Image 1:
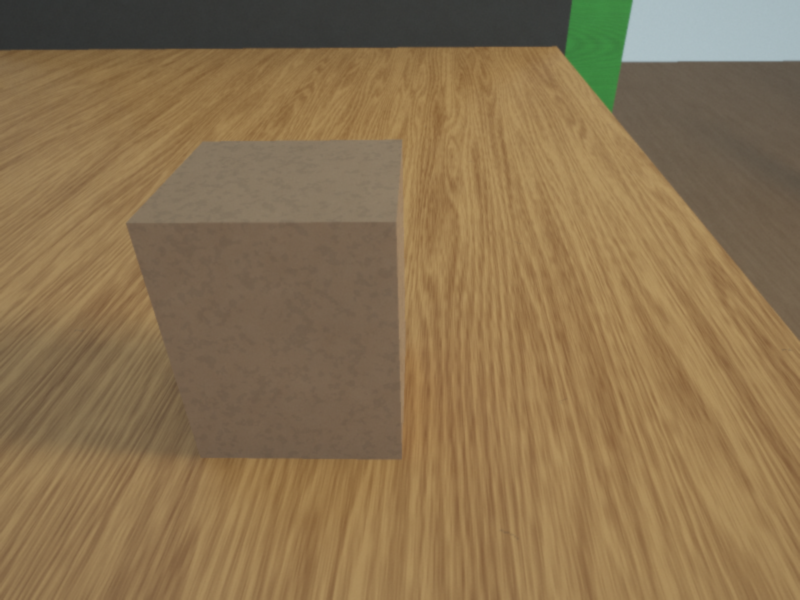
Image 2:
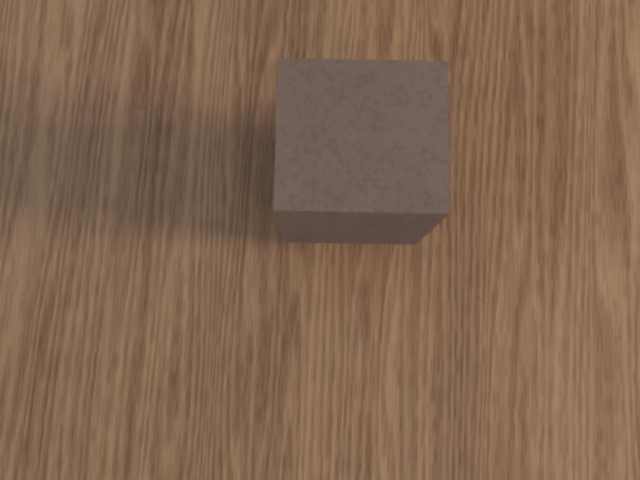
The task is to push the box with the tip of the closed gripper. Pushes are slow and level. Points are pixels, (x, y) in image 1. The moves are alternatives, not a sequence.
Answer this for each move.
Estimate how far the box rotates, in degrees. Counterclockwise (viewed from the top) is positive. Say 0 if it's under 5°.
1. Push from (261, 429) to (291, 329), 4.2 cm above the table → 0
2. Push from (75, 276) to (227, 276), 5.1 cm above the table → 0
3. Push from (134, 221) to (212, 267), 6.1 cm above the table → 22
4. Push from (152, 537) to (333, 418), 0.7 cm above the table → 19
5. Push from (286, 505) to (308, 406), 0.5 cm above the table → 0
